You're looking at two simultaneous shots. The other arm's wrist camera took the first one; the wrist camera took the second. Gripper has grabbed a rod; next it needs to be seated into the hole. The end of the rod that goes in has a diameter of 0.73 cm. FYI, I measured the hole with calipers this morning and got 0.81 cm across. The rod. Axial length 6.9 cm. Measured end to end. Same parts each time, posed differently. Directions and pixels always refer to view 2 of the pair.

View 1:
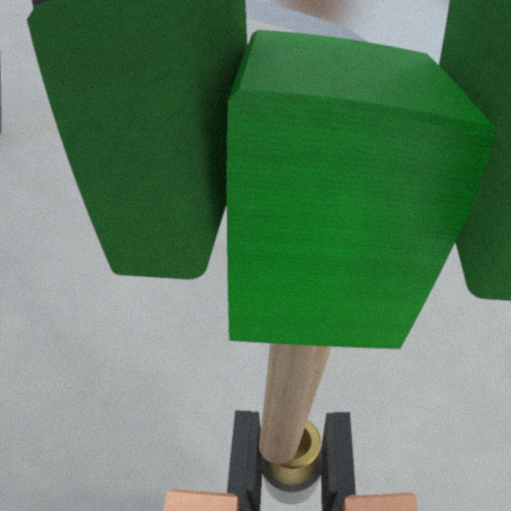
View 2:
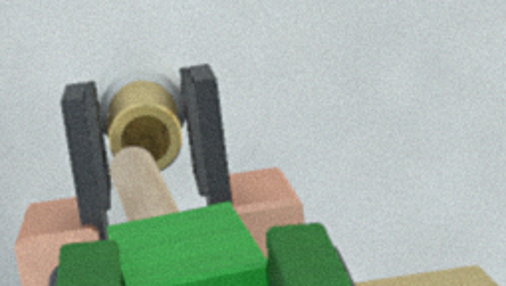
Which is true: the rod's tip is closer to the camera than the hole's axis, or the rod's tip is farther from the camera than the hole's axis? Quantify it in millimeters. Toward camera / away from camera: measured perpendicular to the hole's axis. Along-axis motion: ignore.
3.1 mm farther

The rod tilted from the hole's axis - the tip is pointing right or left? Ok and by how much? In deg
6° left
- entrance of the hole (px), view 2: (145, 139)
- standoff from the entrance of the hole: 5.1 mm

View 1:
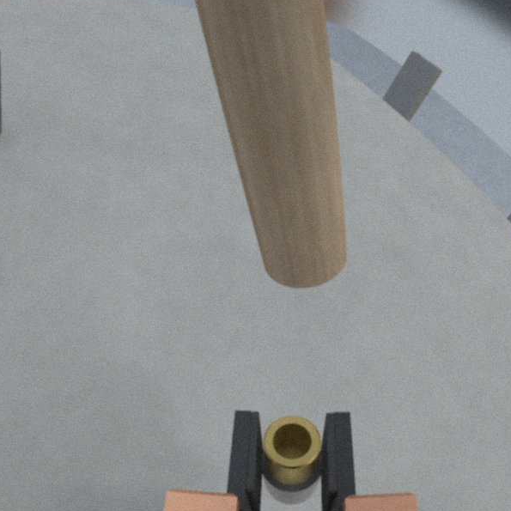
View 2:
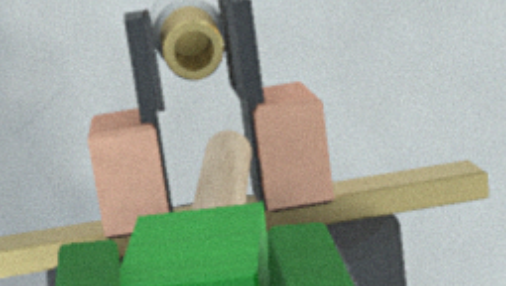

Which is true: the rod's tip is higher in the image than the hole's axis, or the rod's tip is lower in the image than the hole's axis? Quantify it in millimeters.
3.6 mm lower

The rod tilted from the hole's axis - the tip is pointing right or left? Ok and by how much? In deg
8° right
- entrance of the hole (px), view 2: (193, 50)
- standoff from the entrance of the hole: 57.3 mm
